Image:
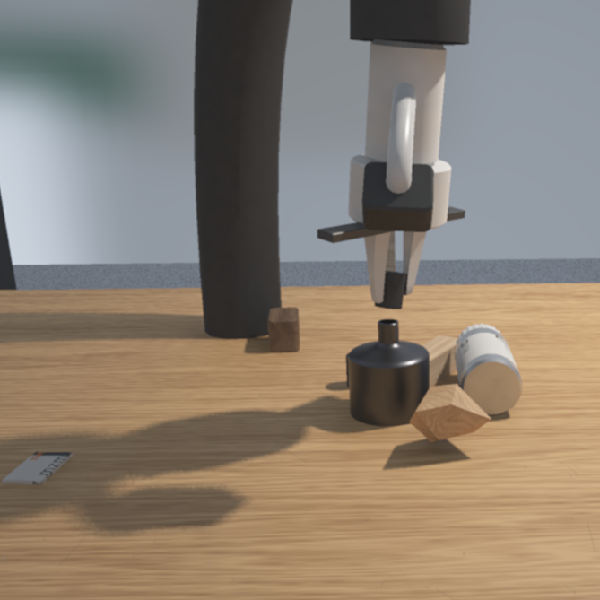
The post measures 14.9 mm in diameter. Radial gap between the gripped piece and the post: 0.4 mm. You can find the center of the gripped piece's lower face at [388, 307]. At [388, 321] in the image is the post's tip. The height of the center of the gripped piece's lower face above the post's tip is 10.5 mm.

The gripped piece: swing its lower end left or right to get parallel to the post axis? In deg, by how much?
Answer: right, 7.8 degrees
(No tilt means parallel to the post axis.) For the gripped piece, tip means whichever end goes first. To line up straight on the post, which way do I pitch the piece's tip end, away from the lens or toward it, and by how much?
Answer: Away from the lens, 8.8°
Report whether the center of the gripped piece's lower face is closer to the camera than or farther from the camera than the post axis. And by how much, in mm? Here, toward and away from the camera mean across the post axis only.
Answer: Unclear from this view: probably between 3.0 mm closer and 8.0 mm farther. A closer look or another angle would help.
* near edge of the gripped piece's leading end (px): [388, 308]
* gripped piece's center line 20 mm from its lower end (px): [391, 278]
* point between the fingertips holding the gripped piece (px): [392, 297]
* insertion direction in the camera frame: [0.00, 0.96, 0.29]
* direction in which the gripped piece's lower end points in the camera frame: [-0.12, 0.98, 0.13]
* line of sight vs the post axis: 73.5 degrees
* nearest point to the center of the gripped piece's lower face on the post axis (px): [387, 307]
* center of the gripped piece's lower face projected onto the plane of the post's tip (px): [388, 321]
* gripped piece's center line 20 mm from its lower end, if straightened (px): [387, 279]
